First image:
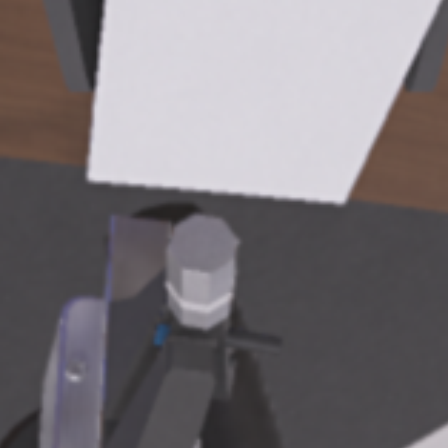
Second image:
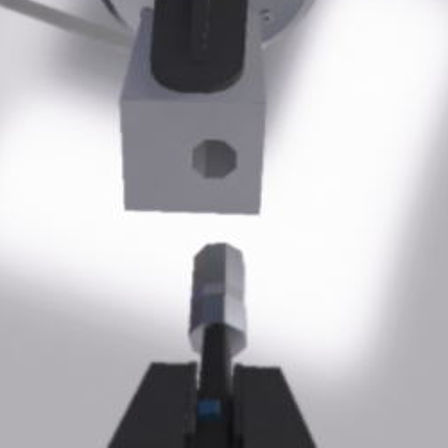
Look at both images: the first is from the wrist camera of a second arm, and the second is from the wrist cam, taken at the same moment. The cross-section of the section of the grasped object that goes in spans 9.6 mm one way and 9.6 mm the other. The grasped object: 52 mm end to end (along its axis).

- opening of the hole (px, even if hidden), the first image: x=217, y=112
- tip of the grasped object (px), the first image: x=202, y=243
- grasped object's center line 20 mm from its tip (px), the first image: x=200, y=304
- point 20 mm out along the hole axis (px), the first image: x=195, y=195
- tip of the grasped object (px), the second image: x=219, y=259
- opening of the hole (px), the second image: x=213, y=159
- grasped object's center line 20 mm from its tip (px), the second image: x=217, y=350
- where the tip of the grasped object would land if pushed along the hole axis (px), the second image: x=221, y=168
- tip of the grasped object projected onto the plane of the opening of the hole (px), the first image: x=236, y=125
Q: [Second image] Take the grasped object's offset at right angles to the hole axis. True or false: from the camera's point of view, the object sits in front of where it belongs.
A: False
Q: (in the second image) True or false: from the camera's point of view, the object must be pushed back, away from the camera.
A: False
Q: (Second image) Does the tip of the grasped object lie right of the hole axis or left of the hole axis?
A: right
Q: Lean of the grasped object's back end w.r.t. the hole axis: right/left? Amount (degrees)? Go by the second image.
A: 0.0 degrees
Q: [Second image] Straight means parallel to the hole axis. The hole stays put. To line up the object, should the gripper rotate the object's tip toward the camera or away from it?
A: Rotate the tip 6.7° away from the camera.
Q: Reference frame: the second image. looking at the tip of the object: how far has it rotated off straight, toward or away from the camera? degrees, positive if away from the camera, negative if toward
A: -6.7°
